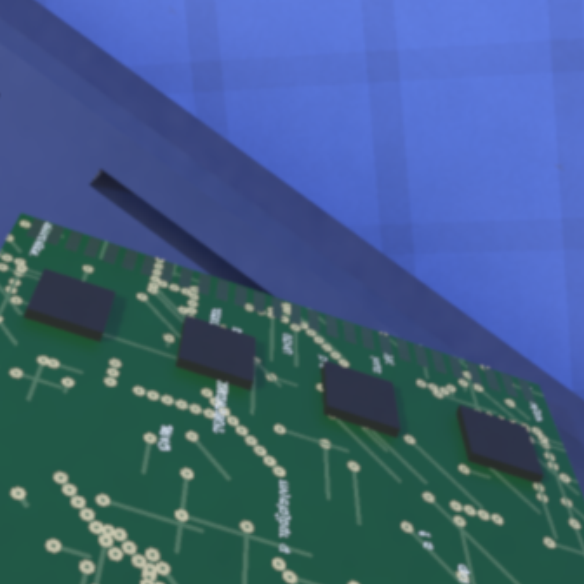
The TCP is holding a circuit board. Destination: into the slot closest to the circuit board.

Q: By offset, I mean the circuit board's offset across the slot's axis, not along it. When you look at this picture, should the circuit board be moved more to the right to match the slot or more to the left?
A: right
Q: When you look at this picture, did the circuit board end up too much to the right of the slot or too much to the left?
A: left
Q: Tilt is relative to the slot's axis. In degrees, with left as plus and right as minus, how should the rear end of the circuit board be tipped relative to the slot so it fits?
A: +10°
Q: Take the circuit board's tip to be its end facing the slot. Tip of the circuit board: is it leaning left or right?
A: Left.
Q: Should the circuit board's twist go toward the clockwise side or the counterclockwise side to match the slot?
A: clockwise
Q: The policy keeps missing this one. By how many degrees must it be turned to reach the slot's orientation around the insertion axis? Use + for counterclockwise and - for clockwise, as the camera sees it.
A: -14°
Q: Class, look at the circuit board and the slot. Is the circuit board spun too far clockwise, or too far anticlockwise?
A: anticlockwise
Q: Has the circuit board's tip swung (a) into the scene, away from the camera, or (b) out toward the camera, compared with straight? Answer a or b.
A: b
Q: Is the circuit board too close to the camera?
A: Yes.
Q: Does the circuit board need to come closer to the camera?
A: No.
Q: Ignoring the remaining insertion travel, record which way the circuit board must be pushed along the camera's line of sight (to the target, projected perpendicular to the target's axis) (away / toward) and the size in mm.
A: Away, 4.9 mm
